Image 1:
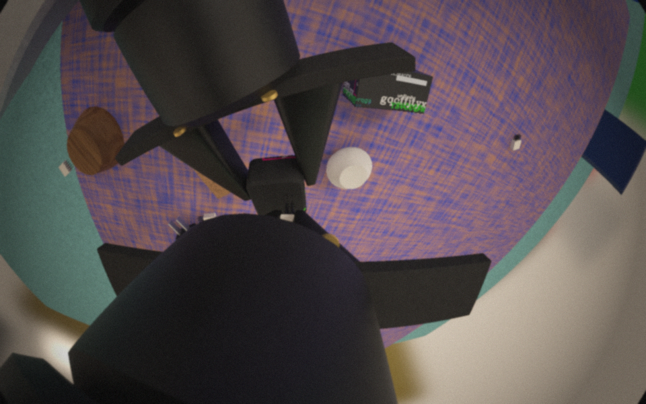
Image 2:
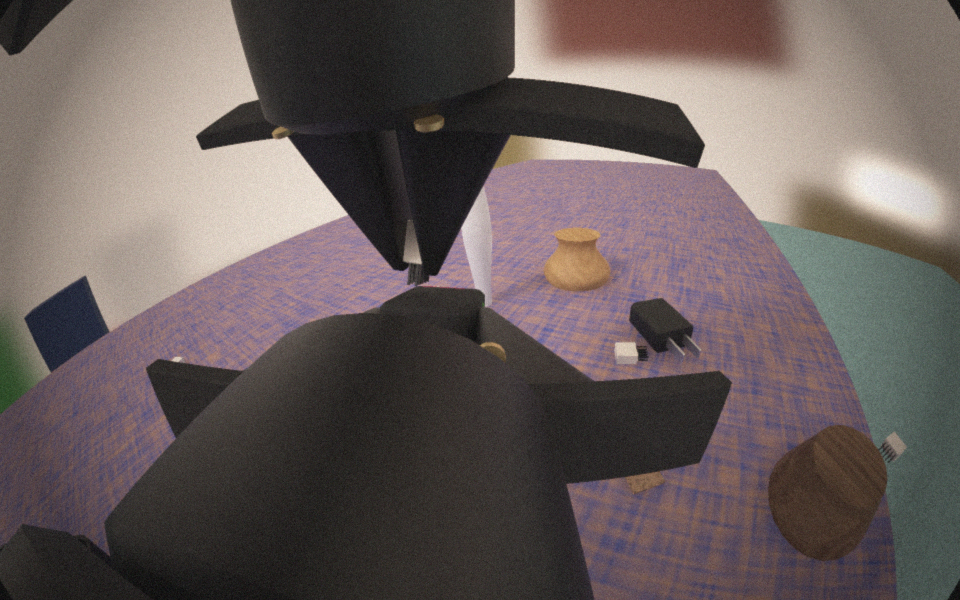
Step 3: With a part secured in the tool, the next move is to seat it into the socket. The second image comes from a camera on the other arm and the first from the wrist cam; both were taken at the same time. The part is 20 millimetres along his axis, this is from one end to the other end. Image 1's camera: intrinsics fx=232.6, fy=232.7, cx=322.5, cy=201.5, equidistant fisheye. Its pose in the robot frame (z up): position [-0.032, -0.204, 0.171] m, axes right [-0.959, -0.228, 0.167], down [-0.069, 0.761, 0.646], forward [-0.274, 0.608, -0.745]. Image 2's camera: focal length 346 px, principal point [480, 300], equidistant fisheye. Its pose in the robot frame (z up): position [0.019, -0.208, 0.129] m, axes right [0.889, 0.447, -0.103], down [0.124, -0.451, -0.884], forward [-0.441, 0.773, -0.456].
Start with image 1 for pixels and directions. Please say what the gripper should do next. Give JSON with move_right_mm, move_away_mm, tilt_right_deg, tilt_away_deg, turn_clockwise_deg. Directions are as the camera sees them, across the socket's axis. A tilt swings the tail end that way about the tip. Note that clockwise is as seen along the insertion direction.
{"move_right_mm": 0.0, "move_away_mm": -0.1, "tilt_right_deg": 6, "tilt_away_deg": -3, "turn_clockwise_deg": 0}
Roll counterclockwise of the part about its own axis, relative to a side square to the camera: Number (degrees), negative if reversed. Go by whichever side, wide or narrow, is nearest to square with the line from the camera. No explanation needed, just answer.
9.0
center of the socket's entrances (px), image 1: [290, 201]
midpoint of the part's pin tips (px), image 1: [290, 208]
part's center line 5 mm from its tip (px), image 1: [289, 217]
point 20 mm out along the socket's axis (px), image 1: [291, 237]
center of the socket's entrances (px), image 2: [418, 294]
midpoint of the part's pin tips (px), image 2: [418, 283]
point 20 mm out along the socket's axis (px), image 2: [417, 233]
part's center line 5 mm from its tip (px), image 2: [419, 267]
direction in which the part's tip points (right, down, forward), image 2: [-0.13, 0.97, 0.21]
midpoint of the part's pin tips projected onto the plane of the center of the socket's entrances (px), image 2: [418, 294]
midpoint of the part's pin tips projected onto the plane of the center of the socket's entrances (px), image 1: [290, 201]
